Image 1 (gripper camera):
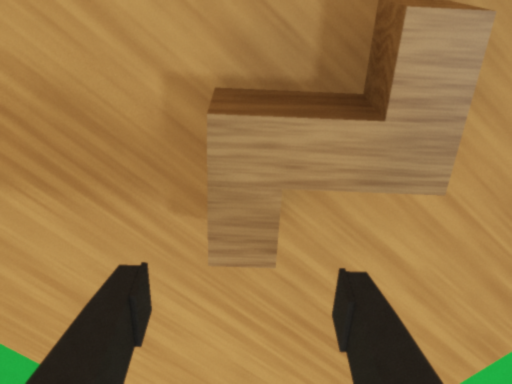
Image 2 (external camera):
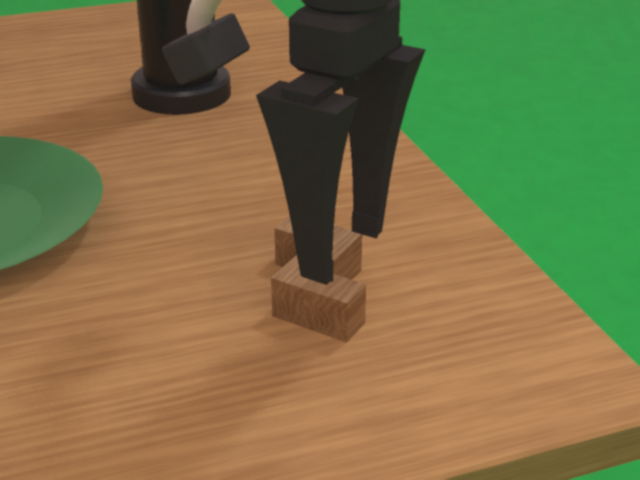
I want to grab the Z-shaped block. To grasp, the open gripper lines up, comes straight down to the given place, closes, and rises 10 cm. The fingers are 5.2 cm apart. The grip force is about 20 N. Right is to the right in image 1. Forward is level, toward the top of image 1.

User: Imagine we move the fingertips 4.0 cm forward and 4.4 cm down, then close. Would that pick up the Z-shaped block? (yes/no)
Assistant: no
